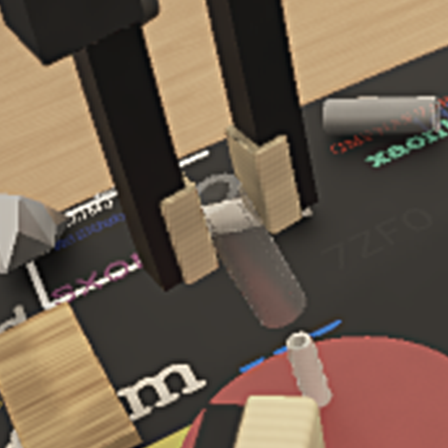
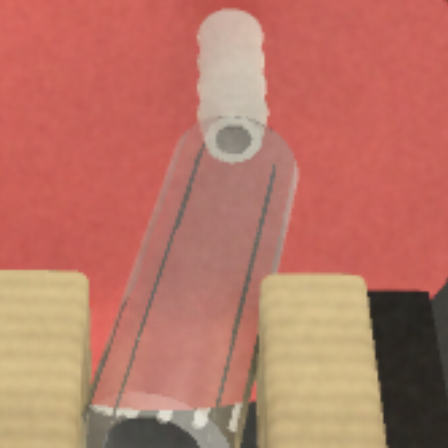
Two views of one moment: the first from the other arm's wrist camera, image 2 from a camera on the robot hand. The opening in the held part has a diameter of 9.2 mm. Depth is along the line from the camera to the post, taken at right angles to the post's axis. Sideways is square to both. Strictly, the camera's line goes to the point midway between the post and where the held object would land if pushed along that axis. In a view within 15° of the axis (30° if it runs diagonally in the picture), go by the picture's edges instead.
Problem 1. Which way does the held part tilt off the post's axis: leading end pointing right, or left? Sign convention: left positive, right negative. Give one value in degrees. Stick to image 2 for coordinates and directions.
-10
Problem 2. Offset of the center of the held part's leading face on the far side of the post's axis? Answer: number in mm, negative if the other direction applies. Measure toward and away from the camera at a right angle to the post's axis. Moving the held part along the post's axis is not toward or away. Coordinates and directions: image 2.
-3.7
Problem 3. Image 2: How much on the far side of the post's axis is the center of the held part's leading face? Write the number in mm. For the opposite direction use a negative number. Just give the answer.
-3.7
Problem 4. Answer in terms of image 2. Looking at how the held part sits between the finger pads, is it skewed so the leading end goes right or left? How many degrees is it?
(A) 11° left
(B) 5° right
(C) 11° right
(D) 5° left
C
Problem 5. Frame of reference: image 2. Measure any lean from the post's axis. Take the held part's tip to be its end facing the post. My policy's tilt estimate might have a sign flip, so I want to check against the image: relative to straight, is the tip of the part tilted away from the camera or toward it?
The tip is tilted away from the camera.
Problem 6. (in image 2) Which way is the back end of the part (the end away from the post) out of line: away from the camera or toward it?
Toward it
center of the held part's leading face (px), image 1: [282, 307]
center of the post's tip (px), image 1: [298, 341]
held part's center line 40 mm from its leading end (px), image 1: [220, 206]
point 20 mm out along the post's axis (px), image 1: [281, 288]
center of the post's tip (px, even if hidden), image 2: [233, 139]
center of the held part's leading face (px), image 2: [235, 167]
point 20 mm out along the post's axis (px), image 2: [237, 247]
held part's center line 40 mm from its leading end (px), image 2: [163, 420]
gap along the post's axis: 10.6 mm
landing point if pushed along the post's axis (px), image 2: [233, 114]
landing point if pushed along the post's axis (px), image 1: [291, 335]
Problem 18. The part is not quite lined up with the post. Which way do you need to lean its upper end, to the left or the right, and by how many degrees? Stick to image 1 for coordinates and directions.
To the right, 10°
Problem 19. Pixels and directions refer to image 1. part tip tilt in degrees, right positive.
10
